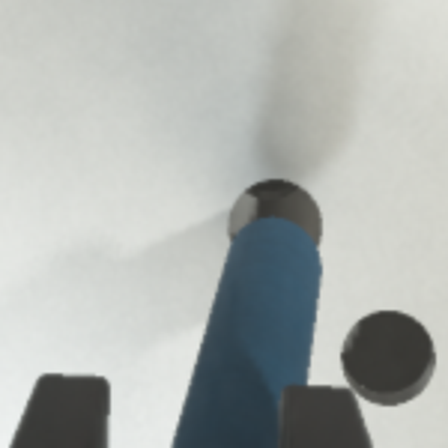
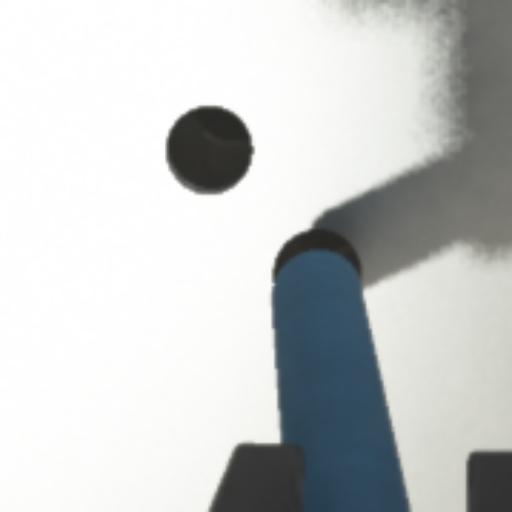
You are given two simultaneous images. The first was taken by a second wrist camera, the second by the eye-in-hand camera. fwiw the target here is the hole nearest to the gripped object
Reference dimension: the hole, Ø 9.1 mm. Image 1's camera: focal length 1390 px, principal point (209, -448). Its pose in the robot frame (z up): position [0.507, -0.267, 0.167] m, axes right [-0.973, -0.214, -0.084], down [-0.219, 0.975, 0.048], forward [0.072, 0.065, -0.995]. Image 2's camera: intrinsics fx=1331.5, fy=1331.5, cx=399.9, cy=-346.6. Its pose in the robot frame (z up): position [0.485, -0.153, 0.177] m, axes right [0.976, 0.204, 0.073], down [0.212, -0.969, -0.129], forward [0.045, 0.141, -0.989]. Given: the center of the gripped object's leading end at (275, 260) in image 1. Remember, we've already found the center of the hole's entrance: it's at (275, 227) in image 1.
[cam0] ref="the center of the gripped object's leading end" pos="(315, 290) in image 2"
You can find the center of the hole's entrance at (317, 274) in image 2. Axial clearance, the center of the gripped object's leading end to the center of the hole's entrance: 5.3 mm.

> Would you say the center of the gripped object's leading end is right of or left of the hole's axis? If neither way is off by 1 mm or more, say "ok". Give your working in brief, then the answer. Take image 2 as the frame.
Leading end at (315, 290), hole at (317, 274)
Gap along the axis ≈ 5.3 mm
Pushed straight in, it lands at (319, 268)
Its miss has a component of 1.1 px right
Scale that way ≈ 9.97 px/mm
Offset = 1.1 / 9.97 = 0.1 mm
Answer: ok

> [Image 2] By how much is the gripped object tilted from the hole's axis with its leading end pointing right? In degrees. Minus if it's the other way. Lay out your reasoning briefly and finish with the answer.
Leading end at (315, 290)
30 mm back along its center line: (342, 476)
If it were straight, that would be at (288, 459)
The difference has a component of 56.7 px right
At about 13.54 px/mm, that's 56.7 / 13.54 = 4.2 mm
Its tail end leans asin(4.2 / 30) = 8° that way, so its leading end points left
Answer: -8

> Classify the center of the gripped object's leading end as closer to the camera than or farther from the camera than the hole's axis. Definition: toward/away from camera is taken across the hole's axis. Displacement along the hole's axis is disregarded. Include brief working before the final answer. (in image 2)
Image 2: leading end at (315, 290), hole at (317, 274)
Image 1: leading end at (275, 260), hole at (275, 227)
Let g be the gap along the axis, d the offset away from image 2's camera, and s the offset to the right in image 2
s ≈ 0.1 mm
In image 2 it looks 1.3 mm out along the axis: 0.37 g + 0.93 d = 1.3
In image 1 it looks 2.8 mm out along the axis: 0.42 g - 0.88 d - 0.24 s = 2.8
Solving: g = 5.3 mm, d = -0.7 mm
Answer: Closer
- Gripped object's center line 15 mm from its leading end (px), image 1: (258, 340)
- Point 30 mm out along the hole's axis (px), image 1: (292, 414)
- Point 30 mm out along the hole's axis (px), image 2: (291, 431)
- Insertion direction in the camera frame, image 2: [0.00, 0.06, 1.00]
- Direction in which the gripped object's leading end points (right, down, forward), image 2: [-0.13, 0.01, 0.99]
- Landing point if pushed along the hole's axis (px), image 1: (273, 233)
